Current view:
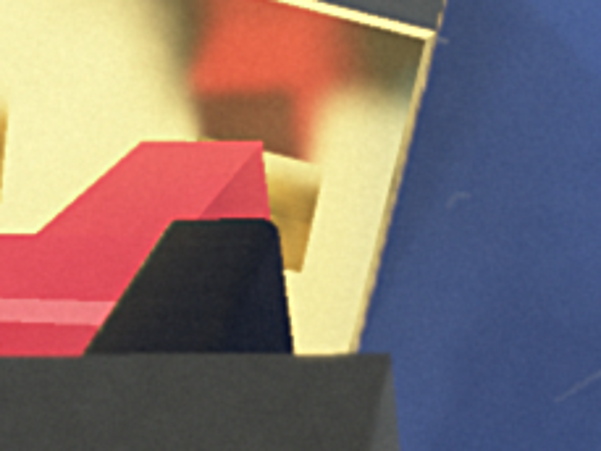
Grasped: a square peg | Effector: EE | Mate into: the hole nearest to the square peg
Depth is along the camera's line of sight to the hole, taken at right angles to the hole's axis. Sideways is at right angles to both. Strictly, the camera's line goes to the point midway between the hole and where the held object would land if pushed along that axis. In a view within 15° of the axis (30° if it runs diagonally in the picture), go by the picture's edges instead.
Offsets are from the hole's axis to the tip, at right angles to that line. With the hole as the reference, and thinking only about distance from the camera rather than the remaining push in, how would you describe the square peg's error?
Closer to the camera than the target

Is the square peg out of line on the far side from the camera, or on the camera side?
On the camera side, 3.2 mm.

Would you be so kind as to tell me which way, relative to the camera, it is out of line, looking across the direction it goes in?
Toward the camera

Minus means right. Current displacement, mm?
3.9 mm

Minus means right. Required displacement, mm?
-3.9 mm

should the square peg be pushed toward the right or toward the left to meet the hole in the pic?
toward the right

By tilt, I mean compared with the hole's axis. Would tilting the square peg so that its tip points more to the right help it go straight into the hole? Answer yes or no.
no

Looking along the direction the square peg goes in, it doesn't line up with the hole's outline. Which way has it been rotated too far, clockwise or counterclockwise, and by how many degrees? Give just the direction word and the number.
counterclockwise 17

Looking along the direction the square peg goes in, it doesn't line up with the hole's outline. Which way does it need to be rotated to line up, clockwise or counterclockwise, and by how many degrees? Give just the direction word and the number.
clockwise 17
